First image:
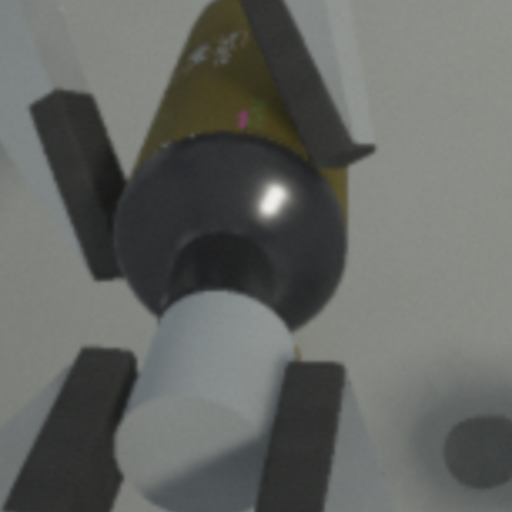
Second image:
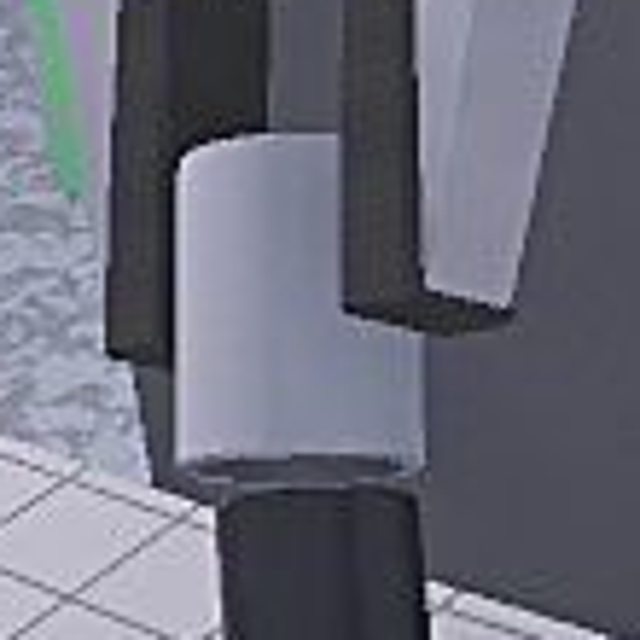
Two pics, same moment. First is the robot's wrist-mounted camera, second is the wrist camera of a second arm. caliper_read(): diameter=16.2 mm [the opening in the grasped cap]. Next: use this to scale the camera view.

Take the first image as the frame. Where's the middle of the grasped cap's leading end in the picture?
[225, 350]
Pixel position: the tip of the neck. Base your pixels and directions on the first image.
[213, 334]
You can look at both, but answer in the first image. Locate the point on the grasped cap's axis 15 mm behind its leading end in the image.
[206, 415]
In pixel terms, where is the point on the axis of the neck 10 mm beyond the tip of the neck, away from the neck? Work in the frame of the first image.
[205, 376]
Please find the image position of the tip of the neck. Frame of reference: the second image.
[316, 504]
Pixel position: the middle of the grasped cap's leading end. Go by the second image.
[300, 470]
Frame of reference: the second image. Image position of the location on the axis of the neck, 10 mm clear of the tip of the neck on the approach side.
[307, 375]
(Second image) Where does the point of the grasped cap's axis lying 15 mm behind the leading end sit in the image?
[298, 279]
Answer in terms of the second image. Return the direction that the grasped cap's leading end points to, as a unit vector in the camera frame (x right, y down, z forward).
[0.06, 0.96, -0.28]
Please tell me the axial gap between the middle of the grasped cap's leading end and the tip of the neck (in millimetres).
3.0
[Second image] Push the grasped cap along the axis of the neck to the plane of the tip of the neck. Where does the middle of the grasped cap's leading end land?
[303, 508]
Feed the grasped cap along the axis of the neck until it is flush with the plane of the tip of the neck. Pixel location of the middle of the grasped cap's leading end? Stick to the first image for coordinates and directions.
[227, 338]
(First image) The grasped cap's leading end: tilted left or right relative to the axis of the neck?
Right
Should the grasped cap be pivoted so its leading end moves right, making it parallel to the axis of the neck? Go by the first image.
No
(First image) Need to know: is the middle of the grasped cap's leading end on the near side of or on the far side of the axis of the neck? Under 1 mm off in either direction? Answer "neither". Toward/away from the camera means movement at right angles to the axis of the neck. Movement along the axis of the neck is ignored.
neither
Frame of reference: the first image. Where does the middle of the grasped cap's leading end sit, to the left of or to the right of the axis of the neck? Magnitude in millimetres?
1.9 mm right
